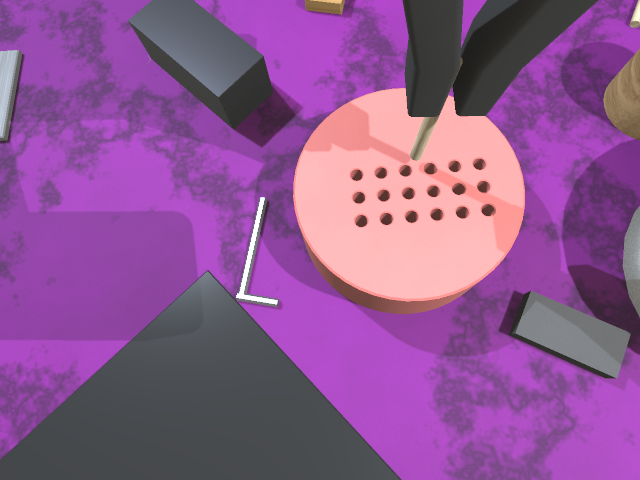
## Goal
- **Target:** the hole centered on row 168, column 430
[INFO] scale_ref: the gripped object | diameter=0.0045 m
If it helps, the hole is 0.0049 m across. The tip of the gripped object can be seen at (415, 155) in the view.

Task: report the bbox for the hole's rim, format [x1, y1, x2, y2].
[423, 162, 436, 173]
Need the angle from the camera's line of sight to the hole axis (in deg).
27
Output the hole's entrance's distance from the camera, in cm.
19.2 cm
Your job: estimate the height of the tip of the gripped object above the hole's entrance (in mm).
5.9
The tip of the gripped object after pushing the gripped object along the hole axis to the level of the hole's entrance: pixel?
(413, 162)
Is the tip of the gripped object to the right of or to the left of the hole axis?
left
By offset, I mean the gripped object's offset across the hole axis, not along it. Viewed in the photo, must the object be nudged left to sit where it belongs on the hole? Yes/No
No
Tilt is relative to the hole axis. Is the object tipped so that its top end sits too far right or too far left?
right
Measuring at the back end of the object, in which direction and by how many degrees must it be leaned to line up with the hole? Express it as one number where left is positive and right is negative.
+3°
